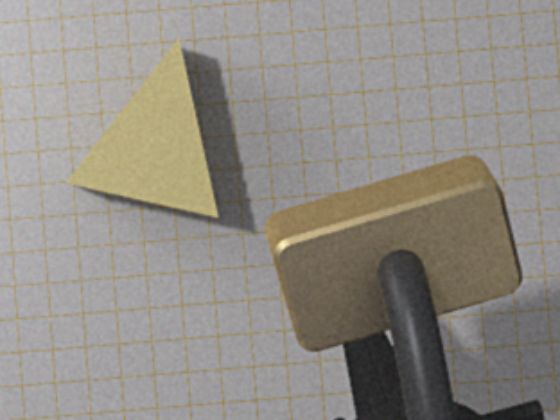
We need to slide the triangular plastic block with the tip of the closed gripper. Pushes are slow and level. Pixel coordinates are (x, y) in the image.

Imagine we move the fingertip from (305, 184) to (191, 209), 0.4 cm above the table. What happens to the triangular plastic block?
It slides, and turns clockwise by about 15° (seen from above).
